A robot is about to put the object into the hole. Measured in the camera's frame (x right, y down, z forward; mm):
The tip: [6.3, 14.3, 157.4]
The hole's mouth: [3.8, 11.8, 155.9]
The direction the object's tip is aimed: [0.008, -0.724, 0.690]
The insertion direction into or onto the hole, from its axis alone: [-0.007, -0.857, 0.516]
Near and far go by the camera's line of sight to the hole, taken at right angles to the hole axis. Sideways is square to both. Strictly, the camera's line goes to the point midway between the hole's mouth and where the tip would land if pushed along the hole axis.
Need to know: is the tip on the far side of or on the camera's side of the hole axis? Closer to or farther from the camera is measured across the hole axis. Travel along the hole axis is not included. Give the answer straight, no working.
Far side

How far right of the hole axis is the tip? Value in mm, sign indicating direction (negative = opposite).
2.5

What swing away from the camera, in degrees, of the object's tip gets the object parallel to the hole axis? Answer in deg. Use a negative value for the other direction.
-13
